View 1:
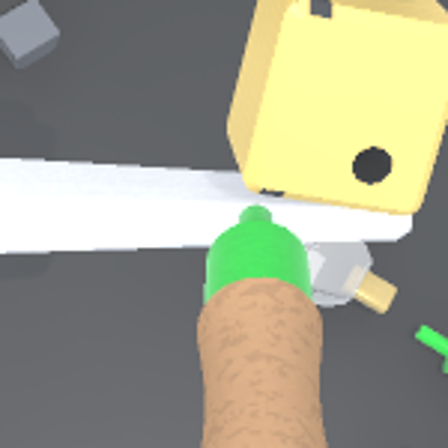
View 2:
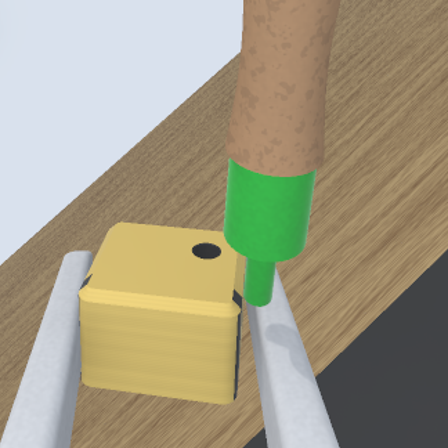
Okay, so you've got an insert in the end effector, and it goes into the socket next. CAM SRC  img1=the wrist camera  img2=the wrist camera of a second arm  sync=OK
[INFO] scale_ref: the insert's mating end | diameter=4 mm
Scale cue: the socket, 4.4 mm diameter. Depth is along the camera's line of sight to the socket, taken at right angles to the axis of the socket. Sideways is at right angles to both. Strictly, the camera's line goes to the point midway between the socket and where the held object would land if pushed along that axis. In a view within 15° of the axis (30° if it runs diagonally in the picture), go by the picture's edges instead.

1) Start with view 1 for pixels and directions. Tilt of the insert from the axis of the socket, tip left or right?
Right
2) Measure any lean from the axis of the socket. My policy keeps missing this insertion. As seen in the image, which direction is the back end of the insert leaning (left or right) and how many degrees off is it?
Left, 7 degrees
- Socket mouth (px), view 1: (372, 165)
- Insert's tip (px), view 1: (255, 219)
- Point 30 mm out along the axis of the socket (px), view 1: (445, 296)
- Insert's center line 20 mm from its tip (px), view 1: (259, 311)
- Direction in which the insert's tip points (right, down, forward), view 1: [-0.01, -0.35, 0.94]
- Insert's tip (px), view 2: (257, 296)
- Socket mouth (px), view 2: (206, 250)
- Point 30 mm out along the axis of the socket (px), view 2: (212, 71)
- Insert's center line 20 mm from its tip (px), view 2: (271, 175)
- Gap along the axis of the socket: 1 mm
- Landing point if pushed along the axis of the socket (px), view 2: (257, 303)
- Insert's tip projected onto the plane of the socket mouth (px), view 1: (254, 215)
